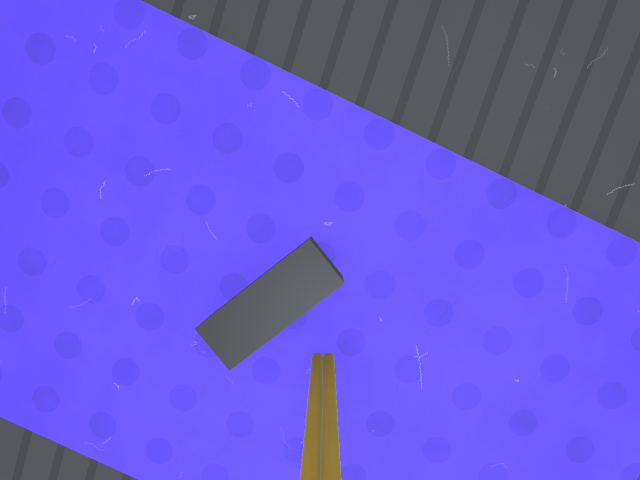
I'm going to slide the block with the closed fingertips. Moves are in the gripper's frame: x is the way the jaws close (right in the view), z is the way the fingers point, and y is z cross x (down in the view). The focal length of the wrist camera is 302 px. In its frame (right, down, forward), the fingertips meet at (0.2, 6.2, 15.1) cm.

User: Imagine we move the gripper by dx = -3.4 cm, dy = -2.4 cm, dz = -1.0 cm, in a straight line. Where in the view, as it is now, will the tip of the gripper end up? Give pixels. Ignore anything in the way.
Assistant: (249, 326)

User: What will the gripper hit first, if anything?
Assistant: The block
